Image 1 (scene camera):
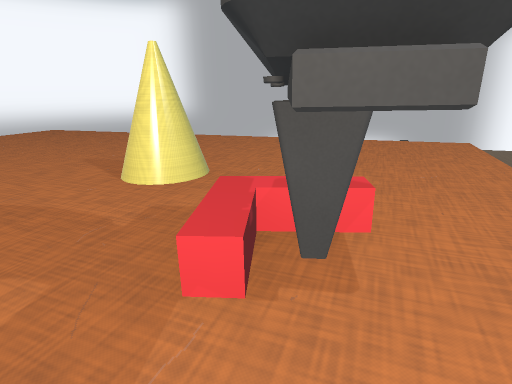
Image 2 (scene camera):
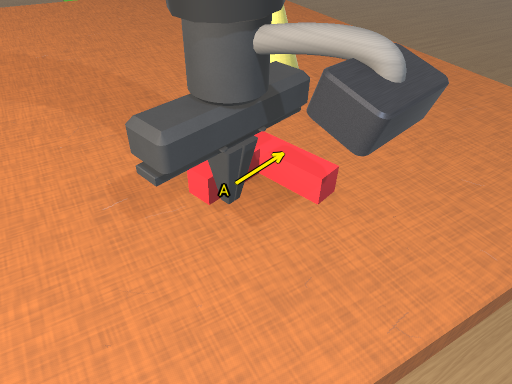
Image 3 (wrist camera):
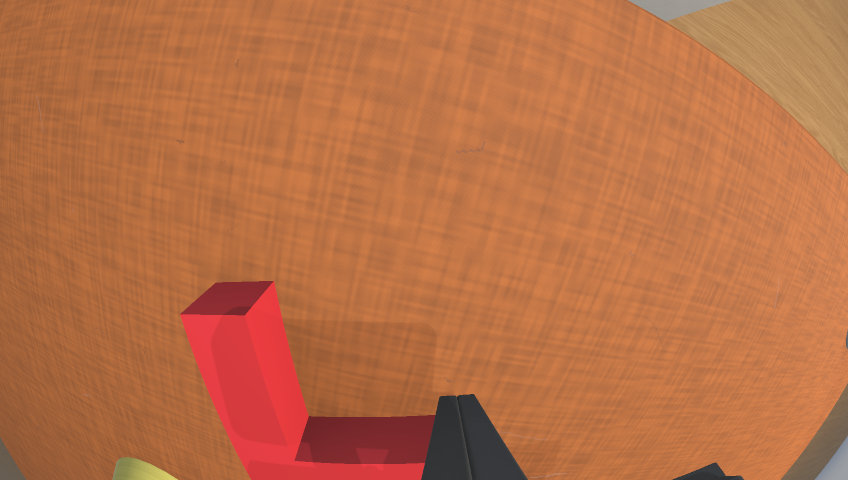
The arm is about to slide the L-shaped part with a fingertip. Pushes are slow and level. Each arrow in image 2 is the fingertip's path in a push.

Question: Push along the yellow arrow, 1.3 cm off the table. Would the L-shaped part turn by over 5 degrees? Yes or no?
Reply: No
